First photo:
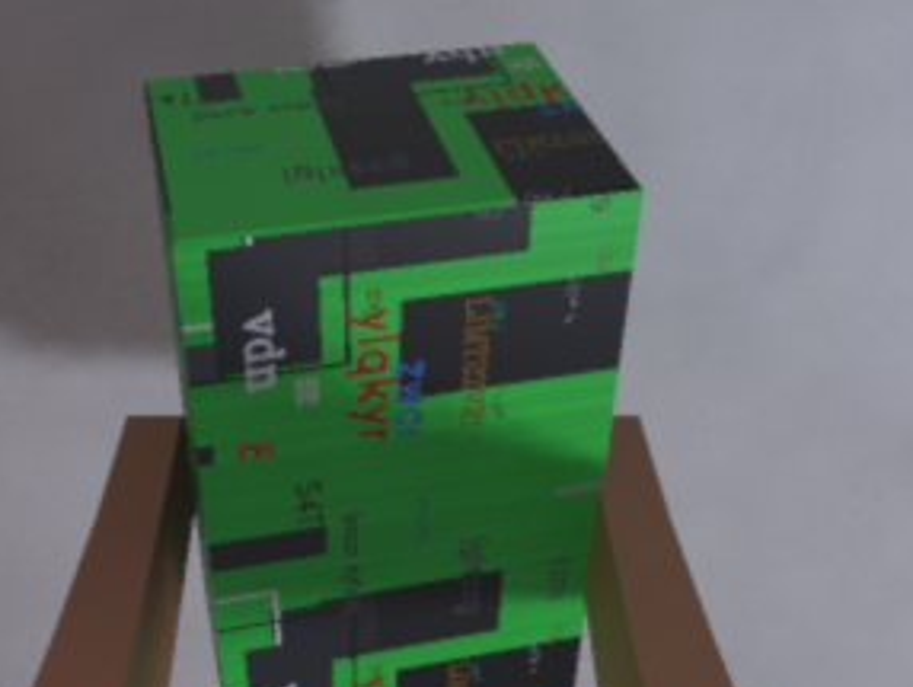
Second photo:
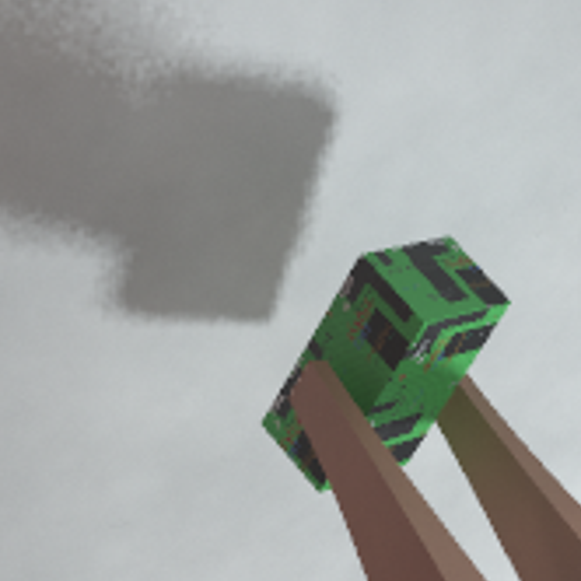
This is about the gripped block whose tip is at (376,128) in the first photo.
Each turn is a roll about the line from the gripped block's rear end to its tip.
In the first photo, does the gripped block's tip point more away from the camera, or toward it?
Toward
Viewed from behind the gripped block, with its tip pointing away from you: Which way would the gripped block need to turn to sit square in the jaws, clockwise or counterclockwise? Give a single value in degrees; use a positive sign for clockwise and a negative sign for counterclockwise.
-13
